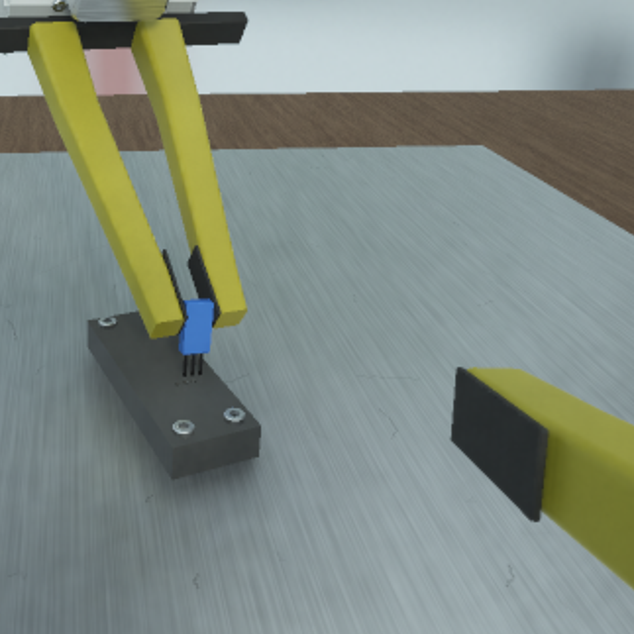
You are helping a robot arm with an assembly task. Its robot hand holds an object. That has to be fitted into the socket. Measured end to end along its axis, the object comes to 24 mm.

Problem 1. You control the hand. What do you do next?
Tilt the object's top 2° left and 10° toward the camera, pivoting on its tip. Roll it 3° counterclockwise, as seen from its top. Move the object 2 mm left and 3 mm toward the camera. Then push it straight in.
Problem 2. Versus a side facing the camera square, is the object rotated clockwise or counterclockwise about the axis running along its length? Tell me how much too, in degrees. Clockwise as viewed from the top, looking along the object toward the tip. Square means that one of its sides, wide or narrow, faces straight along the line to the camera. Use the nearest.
Can't tell exactly from this view: probably between 16° counterclockwise and 57° counterclockwise. A closer look or another angle would help.
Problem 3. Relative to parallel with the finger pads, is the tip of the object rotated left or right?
Left
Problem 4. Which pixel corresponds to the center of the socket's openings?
(185, 382)
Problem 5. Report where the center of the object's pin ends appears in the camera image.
(192, 375)
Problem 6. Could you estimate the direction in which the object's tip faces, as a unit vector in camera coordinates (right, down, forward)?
[-0.06, 0.97, 0.25]
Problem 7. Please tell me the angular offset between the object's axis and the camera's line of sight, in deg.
67°
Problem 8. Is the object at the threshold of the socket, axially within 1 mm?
Yes
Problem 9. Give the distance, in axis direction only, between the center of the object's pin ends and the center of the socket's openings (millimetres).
0 mm
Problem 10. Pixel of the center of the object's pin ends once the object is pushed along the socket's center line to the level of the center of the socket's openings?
(192, 376)
